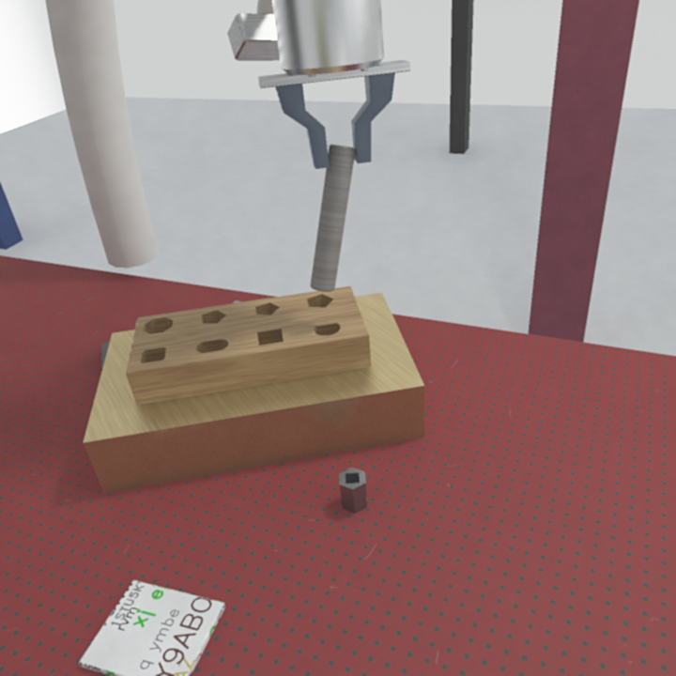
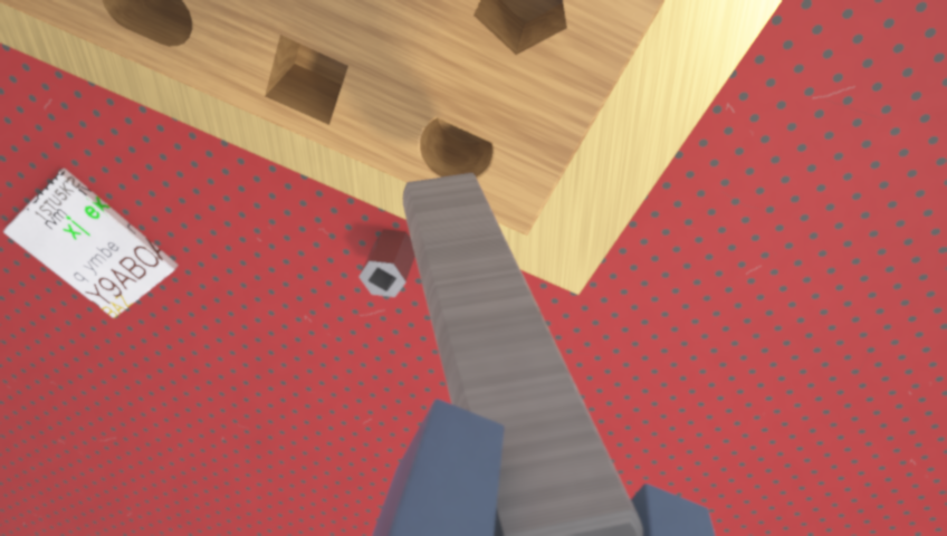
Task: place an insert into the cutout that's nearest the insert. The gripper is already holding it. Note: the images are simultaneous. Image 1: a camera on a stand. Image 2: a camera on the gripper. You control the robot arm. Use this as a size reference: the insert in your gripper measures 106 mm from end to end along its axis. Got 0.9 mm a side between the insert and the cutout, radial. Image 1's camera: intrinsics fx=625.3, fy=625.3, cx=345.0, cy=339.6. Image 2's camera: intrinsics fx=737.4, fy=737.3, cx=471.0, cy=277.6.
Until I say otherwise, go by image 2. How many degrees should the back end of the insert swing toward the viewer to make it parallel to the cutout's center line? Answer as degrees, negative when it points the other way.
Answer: -12
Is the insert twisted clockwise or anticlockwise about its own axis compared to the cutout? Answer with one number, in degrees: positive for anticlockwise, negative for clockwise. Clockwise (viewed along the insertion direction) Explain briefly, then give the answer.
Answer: Across its tip, its midline runs from (406, 201) to (475, 191)
Matched to the cutout, that would run from (408, 186) to (473, 206)
So it's rolled about 27° anticlockwise
Final answer: 27
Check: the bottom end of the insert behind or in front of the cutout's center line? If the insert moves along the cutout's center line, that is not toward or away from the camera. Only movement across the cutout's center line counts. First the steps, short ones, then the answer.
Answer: Image 2: tip at (441, 196), cutout at (455, 149)
Image 1: tip at (322, 288), cutout at (326, 328)
Let g be the gap along the axis, d the offset away from image 2's camera, and s the offset to the right in image 2
s ≈ 0.6 mm
In image 2 it looks 11.7 mm out along the axis: 0.49 g + 0.87 d = 11.7
In image 1 it looks 30.3 mm out along the axis: 0.84 g - 0.53 d + 0.09 s = 30.3
Solving: g = 32.8 mm, d = -5.0 mm
Final answer: In front
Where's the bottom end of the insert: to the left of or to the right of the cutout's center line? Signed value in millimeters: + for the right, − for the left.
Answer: 0.6
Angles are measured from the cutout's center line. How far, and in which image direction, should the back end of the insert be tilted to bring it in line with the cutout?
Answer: 16° to the left
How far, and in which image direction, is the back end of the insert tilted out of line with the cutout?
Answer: 16° to the right
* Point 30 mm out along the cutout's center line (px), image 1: (323, 295)
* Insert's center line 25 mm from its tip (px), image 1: (326, 256)
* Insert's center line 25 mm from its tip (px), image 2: (458, 245)
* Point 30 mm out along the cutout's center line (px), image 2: (435, 205)
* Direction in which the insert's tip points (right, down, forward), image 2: [-0.18, -0.51, 0.84]
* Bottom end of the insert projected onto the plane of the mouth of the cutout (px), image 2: (462, 135)
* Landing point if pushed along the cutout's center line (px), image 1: (326, 324)
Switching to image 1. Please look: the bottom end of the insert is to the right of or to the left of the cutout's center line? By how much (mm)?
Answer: 0.2 mm left
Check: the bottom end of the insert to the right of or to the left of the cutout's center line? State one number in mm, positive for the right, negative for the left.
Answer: -0.2
